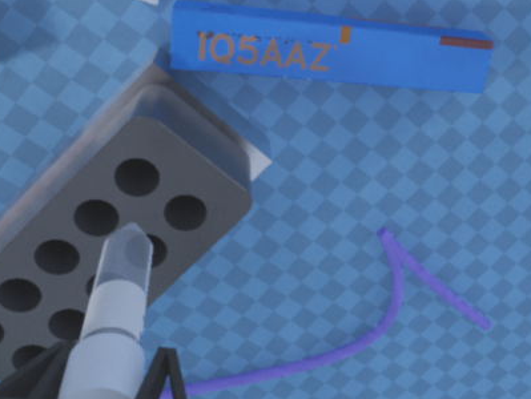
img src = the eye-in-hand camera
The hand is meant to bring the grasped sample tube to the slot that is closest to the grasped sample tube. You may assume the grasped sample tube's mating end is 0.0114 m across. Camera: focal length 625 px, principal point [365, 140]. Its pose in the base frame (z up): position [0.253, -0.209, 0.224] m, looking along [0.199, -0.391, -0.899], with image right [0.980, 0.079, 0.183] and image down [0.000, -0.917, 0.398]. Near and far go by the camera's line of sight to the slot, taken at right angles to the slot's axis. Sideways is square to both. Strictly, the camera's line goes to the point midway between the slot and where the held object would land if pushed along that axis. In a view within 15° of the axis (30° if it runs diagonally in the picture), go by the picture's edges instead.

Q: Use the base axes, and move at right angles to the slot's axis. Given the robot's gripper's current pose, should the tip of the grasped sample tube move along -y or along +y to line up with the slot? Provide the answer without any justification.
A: +y
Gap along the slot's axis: 25.5 mm

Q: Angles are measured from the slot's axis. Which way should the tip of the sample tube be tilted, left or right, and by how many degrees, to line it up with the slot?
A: Right, 3 degrees

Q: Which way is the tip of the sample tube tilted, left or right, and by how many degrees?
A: Left, 3 degrees
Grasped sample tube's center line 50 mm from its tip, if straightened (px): [91, 365]
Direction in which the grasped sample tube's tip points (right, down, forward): [-0.23, -0.40, 0.89]

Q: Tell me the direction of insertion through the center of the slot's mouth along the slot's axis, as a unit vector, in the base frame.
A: [0.00, 0.00, -1.00]
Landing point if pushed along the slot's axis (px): [145, 182]

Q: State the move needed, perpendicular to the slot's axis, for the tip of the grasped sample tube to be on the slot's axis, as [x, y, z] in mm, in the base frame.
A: [-2.2, 1.7, 0.0]
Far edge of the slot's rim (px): [131, 196]
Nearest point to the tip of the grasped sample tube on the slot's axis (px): [122, 221]
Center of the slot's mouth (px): [137, 177]

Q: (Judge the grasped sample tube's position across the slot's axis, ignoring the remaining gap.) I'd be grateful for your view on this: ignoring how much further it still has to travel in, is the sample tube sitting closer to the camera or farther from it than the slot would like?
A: farther

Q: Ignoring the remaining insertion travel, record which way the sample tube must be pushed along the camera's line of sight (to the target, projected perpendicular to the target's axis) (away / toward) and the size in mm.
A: Toward, 1.0 mm
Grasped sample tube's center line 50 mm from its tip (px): [106, 365]
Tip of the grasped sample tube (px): [132, 227]
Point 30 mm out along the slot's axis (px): [119, 231]
